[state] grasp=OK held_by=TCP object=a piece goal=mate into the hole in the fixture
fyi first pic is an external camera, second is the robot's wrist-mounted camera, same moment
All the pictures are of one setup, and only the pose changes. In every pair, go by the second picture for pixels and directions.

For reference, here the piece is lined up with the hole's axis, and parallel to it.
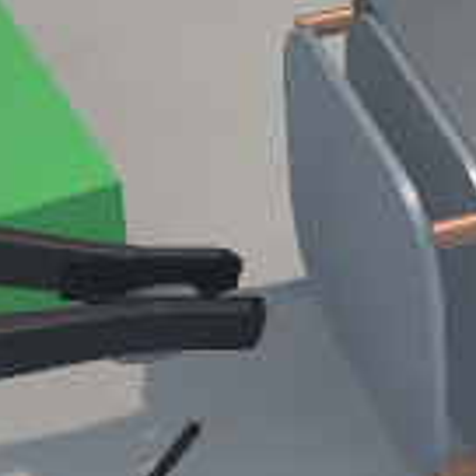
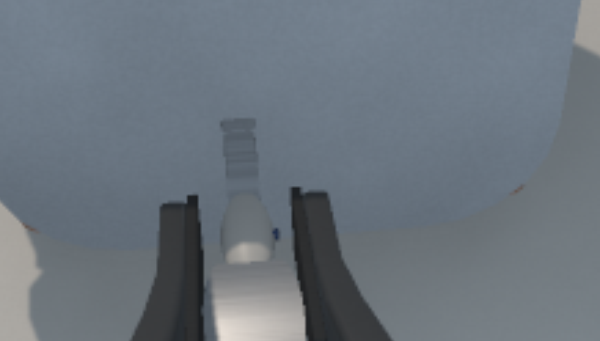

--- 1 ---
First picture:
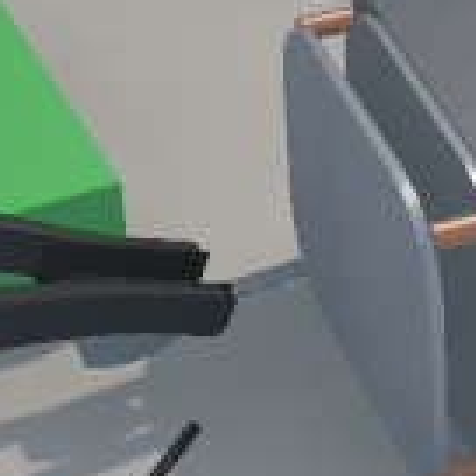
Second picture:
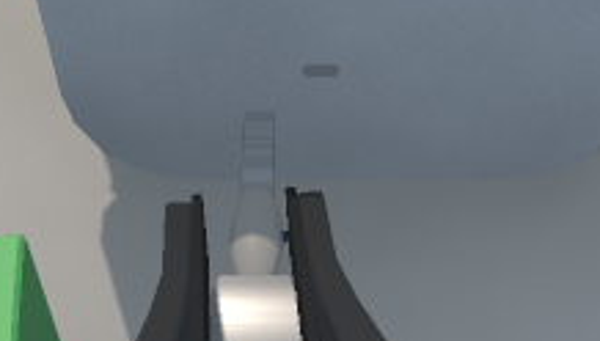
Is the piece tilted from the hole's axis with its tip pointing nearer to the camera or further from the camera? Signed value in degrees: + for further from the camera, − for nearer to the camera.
-6
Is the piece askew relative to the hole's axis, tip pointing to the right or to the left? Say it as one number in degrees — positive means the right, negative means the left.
-1
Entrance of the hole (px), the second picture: (321, 70)
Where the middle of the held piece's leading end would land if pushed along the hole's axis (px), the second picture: (260, 79)

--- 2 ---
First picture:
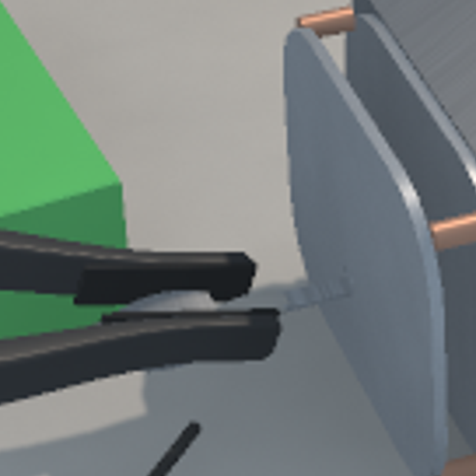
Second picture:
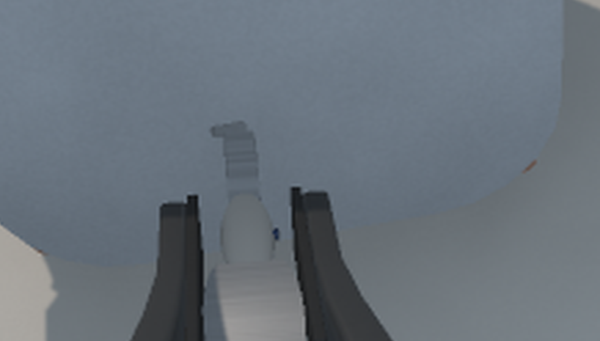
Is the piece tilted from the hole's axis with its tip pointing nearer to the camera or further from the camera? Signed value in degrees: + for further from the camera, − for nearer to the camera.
0
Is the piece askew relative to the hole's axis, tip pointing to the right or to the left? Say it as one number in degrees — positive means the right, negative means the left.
0
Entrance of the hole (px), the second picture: (228, 129)
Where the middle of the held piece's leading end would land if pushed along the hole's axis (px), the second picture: (239, 135)

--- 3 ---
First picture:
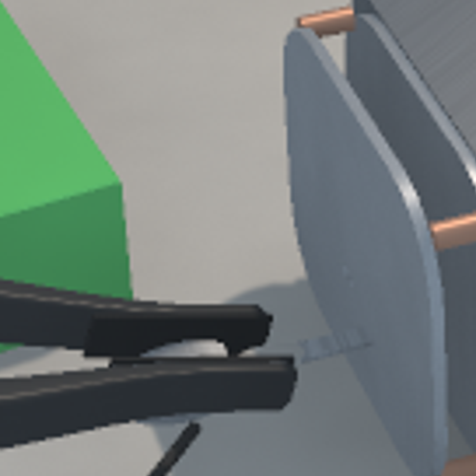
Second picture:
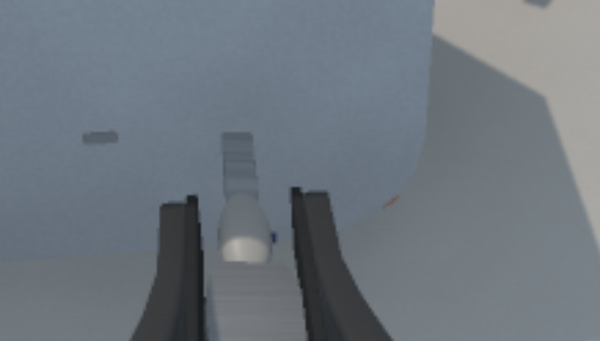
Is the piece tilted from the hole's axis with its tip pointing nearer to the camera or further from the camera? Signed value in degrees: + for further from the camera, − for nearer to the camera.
0
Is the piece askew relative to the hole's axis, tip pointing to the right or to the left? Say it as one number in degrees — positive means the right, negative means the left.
0
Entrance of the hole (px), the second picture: (100, 138)
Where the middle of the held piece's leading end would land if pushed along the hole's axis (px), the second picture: (236, 123)

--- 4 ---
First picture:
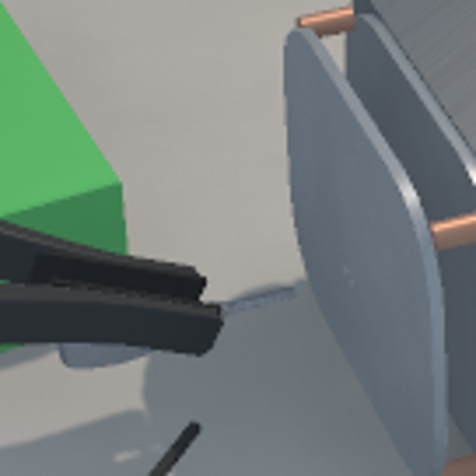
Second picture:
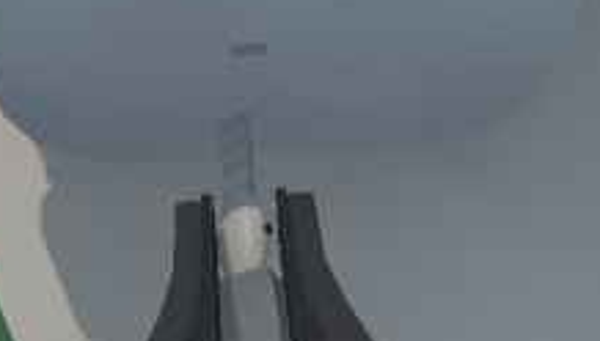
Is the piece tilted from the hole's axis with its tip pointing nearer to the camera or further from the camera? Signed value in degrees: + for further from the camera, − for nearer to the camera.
0
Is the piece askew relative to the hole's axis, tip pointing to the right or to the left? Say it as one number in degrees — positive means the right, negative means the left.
0
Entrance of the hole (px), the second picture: (247, 49)
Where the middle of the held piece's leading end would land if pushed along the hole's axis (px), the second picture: (229, 64)

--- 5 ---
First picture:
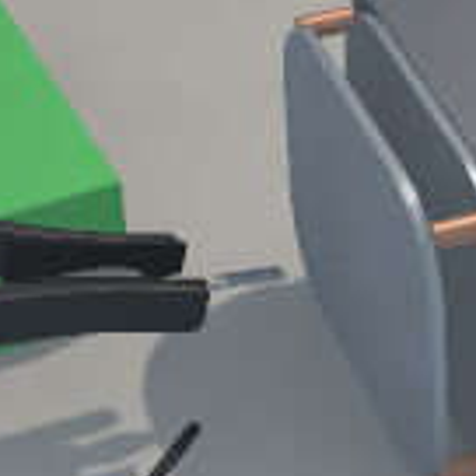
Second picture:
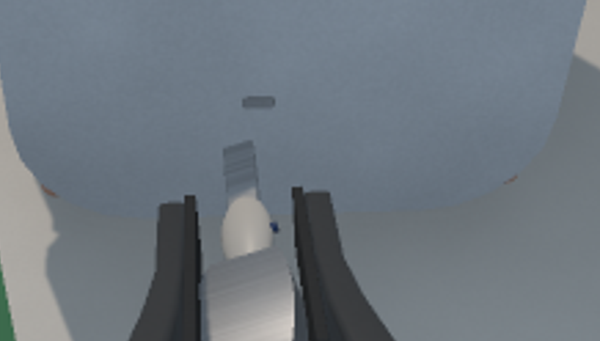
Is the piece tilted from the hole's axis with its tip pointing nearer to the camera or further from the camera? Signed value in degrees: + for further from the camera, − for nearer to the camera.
7
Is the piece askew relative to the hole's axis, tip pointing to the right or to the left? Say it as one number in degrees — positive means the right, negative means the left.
-1
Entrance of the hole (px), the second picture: (258, 102)
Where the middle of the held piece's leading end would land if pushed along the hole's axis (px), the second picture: (234, 92)
